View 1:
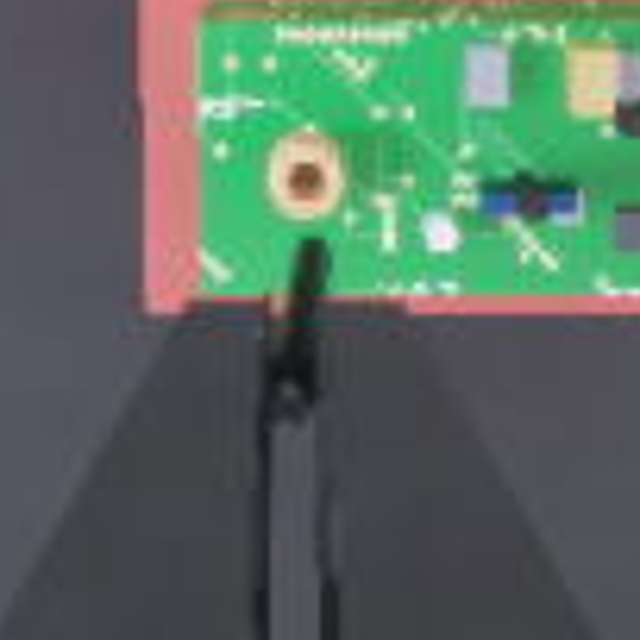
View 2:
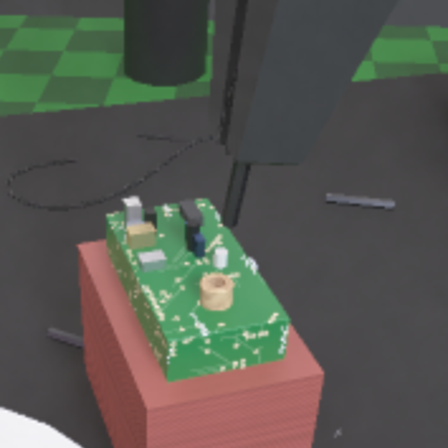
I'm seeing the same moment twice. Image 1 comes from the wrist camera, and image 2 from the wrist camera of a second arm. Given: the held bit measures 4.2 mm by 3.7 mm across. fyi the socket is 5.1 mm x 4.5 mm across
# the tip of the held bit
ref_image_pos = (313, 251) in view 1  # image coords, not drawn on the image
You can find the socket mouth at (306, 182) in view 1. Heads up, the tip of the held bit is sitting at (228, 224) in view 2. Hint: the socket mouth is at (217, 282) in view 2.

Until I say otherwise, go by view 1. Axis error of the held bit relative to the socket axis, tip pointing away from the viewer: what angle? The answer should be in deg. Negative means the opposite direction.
-6
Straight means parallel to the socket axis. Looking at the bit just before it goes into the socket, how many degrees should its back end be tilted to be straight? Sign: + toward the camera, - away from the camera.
+6°
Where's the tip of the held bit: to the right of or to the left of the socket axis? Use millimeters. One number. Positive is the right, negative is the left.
0.5
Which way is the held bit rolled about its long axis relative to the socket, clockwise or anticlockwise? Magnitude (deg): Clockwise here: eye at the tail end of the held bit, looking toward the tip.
Unclear from this view: somewhere between 16 deg clockwise and 24 deg anticlockwise. A closer look or another angle would help.
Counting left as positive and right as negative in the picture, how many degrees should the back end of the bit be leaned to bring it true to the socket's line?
-5°
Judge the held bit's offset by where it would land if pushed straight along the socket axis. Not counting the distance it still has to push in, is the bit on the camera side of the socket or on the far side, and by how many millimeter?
On the far side, 2.3 mm.
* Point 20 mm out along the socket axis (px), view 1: (308, 240)
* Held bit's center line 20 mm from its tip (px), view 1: (299, 346)
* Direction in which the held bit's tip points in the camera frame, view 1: [0.08, -0.28, 0.96]
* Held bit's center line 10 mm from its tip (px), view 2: (236, 190)
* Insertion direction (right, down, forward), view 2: [0.02, 0.76, 0.65]
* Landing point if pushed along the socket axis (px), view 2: (224, 279)
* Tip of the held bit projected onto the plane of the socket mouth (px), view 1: (311, 202)
